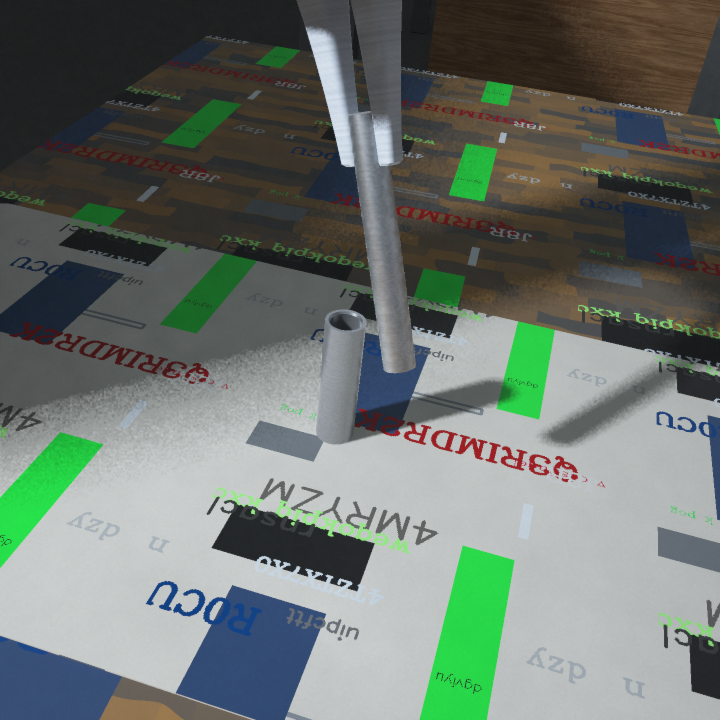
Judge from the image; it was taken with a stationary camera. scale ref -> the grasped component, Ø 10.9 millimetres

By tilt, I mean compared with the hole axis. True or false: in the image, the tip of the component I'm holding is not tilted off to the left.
True

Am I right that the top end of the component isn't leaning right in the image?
Yes

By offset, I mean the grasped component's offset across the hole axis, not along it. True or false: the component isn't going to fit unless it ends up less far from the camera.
False

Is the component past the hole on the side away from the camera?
No

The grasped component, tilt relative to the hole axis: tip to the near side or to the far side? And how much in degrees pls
near side, 15.6 deg

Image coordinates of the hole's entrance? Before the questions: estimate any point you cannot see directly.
(345, 320)

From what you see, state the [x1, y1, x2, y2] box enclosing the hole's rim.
[330, 312, 361, 329]

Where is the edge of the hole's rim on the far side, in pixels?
(347, 312)

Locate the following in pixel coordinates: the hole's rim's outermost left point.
(330, 318)

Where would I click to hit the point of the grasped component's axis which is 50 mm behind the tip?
(379, 217)

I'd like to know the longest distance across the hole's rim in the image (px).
31 px

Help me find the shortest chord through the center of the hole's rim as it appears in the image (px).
17 px

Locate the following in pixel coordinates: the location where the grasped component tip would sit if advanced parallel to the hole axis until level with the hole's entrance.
(399, 372)

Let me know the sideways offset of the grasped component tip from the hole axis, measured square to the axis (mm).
33.9 mm
